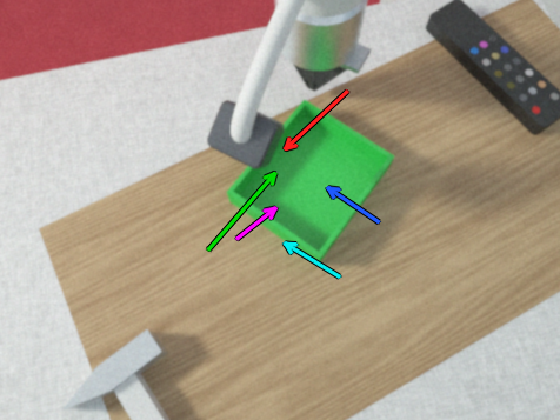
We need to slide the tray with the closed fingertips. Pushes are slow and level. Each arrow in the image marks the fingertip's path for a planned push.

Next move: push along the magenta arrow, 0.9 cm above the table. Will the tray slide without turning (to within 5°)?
Yes
